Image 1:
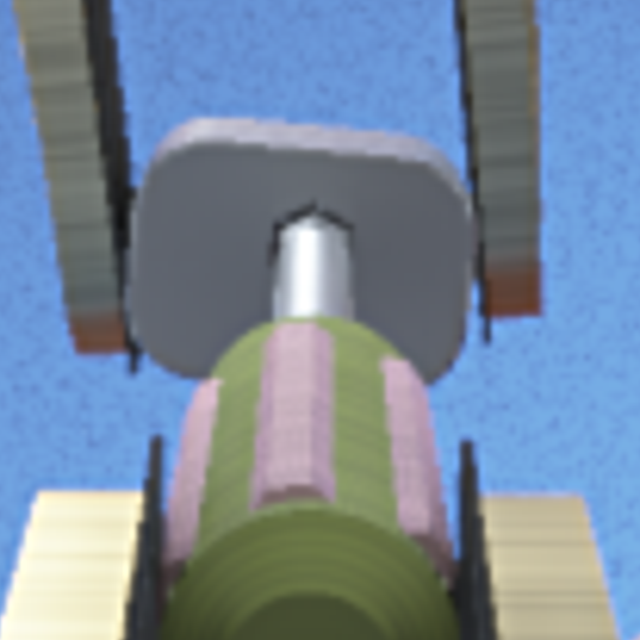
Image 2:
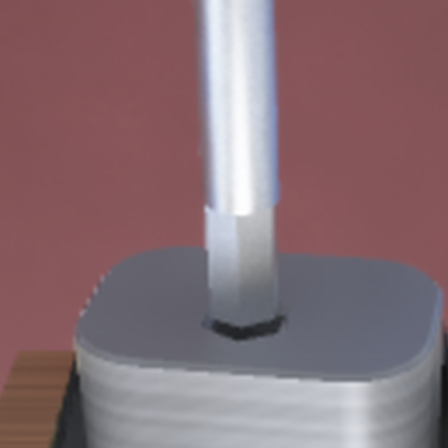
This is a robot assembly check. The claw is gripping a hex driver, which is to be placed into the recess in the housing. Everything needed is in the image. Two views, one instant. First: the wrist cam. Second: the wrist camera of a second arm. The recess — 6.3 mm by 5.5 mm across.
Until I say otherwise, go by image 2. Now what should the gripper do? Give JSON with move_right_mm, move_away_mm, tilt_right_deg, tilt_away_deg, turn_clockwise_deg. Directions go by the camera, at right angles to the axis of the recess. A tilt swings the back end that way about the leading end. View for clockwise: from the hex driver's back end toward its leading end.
{"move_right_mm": 0.2, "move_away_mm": 0.0, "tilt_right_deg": 0, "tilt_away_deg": 0, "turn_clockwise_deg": 5}
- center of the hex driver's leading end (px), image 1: x=313, y=248
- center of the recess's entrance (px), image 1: x=312, y=247
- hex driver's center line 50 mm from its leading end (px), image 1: x=312, y=355
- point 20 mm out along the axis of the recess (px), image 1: x=311, y=285
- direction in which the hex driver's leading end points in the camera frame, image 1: [0.01, -0.25, 0.97]
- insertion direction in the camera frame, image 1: [0.00, -0.25, 0.97]
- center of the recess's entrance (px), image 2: x=246, y=317
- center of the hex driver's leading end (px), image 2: x=244, y=313
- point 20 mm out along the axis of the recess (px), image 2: x=238, y=79
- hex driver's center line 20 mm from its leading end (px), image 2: x=236, y=74
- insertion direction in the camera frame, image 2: [0.03, 0.86, 0.51]
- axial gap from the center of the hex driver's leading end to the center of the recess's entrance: 0.04 cm
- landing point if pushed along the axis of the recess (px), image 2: x=245, y=317
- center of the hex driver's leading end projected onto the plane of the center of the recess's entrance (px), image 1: x=313, y=247
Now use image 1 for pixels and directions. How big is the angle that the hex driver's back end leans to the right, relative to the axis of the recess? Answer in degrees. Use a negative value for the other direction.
0
